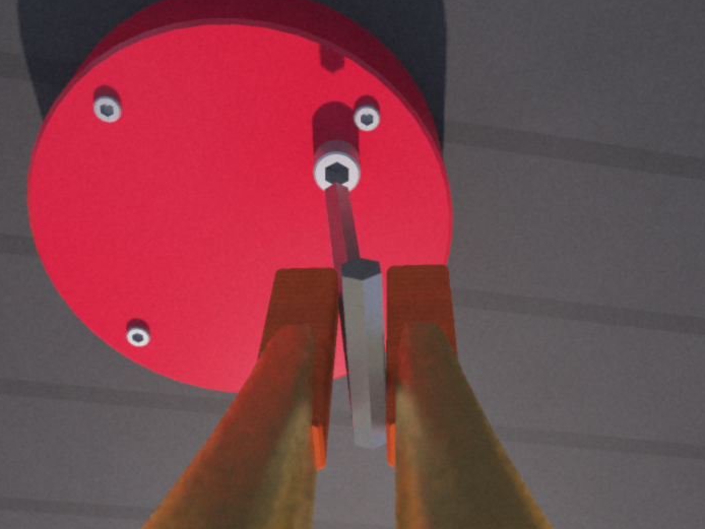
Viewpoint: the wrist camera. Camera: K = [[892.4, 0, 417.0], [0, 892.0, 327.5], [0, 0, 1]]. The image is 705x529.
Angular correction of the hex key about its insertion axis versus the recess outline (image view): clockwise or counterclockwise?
clockwise
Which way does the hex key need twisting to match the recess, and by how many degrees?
Clockwise, 5°
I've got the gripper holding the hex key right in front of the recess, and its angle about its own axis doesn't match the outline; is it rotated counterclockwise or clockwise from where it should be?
It's rotated 5° counterclockwise from where it should be.
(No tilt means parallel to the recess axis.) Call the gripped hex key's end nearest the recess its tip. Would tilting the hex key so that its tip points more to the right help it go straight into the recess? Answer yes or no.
yes
